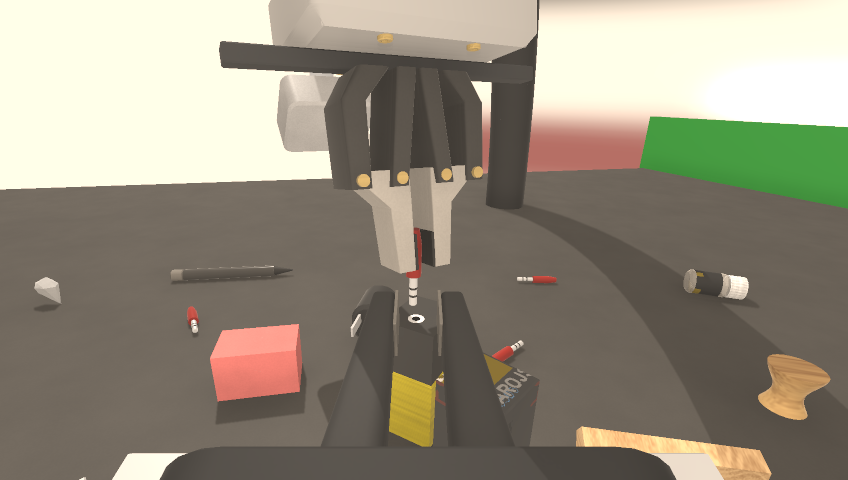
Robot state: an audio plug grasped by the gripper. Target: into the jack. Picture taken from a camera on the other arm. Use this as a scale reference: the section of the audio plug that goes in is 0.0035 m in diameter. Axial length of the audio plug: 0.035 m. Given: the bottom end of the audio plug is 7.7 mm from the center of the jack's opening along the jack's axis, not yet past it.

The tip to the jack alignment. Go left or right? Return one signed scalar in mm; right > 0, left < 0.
1.6
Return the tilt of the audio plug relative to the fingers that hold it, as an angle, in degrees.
10 degrees
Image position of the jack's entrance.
[416, 318]
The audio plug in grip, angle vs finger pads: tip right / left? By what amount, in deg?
0 degrees
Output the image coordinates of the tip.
[412, 304]
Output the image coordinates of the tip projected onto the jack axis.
[416, 303]
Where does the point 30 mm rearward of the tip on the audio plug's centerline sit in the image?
[414, 239]
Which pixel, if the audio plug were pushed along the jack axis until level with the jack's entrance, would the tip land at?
[412, 320]
